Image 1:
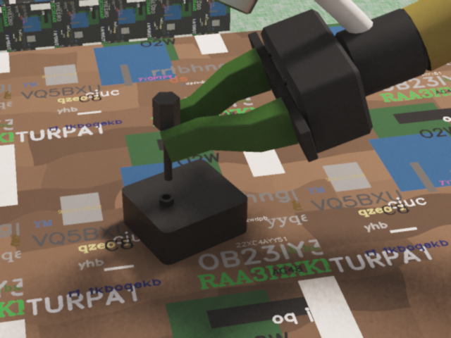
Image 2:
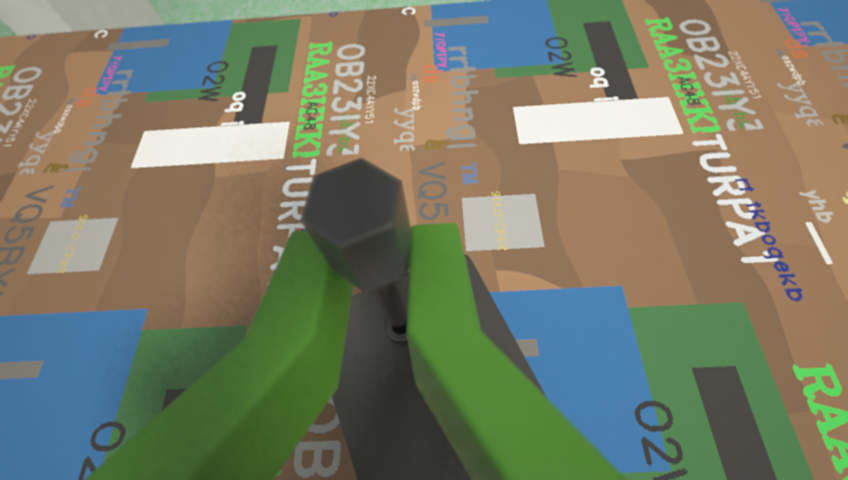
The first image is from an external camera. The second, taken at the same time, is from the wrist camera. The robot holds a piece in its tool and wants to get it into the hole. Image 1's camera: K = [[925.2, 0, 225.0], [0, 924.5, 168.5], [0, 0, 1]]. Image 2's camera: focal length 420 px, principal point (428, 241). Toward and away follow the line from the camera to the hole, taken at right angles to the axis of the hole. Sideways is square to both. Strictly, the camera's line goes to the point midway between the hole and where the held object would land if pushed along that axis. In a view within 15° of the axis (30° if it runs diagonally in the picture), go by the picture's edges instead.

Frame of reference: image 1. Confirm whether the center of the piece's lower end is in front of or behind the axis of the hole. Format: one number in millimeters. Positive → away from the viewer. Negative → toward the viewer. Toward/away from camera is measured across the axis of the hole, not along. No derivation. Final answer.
1.1
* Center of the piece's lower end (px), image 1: (168, 178)
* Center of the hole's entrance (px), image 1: (166, 197)
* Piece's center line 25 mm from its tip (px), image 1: (167, 144)
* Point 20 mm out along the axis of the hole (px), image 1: (165, 170)
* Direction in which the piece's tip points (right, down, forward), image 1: [-0.01, 0.82, 0.57]
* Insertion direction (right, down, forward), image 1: [-0.01, 0.82, 0.57]
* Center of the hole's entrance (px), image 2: (400, 325)
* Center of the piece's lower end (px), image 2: (398, 317)
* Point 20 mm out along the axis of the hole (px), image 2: (391, 302)
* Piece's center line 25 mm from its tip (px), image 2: (384, 281)
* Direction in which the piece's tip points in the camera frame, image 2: [0.06, 0.47, 0.88]
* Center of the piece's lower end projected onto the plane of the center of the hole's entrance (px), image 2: (403, 330)
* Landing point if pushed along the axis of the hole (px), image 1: (168, 195)
